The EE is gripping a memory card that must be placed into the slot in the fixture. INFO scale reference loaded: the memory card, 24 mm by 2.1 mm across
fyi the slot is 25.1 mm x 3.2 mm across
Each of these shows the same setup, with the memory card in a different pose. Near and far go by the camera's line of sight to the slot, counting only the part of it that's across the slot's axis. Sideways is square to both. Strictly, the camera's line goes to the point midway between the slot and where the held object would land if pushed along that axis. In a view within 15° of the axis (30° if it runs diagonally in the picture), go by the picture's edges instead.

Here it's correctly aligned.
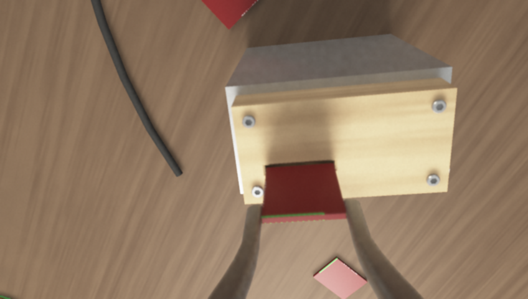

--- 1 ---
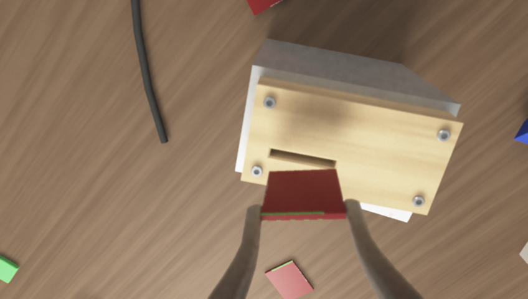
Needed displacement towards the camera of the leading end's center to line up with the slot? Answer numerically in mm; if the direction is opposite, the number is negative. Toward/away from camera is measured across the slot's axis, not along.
2.2
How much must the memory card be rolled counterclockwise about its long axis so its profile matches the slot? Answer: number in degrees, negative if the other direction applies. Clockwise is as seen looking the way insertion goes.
-15
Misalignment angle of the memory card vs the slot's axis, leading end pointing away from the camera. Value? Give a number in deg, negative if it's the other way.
3

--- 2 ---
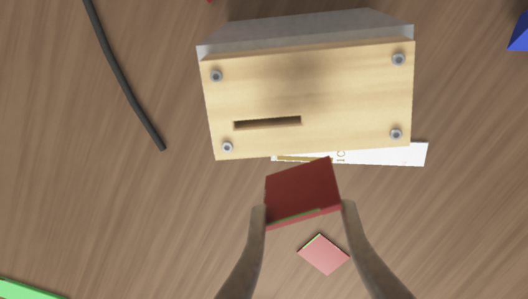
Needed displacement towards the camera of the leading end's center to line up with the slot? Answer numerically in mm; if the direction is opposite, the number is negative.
13.1
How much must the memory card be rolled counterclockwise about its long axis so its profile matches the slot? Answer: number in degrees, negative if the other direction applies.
-16
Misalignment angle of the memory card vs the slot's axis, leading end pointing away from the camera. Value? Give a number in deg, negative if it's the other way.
0

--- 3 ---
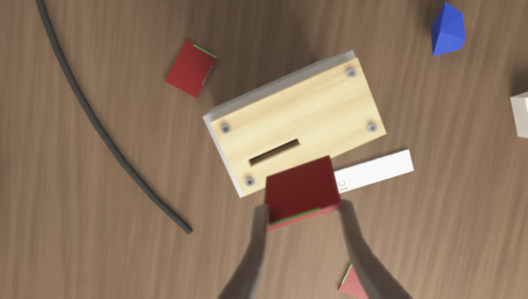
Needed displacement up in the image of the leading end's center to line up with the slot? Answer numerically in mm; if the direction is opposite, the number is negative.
-1.4
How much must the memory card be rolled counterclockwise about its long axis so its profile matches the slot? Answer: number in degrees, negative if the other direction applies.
1
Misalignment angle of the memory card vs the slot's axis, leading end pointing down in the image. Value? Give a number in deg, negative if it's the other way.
-15

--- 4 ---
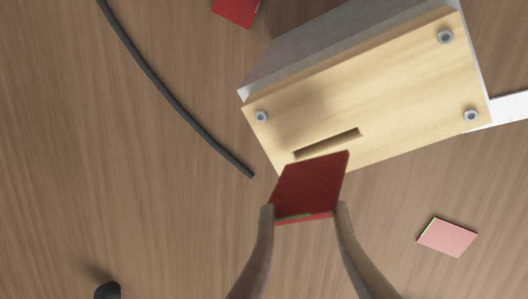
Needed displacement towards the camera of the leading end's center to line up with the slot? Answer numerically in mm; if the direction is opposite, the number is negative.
3.6
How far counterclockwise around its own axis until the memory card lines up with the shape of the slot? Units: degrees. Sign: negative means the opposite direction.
1
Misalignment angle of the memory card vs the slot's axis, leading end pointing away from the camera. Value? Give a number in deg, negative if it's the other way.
-6

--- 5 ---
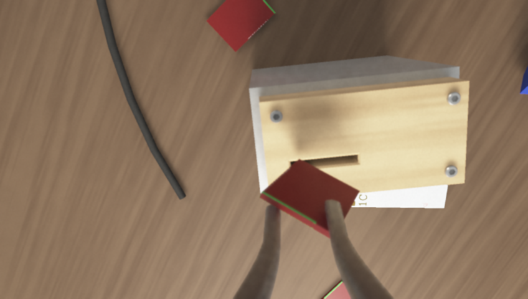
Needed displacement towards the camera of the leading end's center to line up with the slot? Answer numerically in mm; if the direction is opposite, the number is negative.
2.8
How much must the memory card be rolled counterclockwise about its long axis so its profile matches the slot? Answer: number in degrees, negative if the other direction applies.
27

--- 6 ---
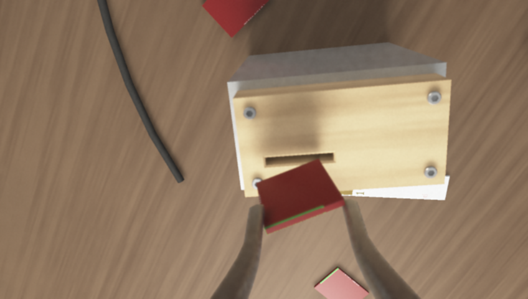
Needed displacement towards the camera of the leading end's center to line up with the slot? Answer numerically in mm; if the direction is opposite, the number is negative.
3.4
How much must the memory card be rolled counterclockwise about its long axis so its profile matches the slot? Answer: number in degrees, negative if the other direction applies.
-15
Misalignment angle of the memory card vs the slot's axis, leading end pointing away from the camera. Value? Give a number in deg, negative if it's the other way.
0
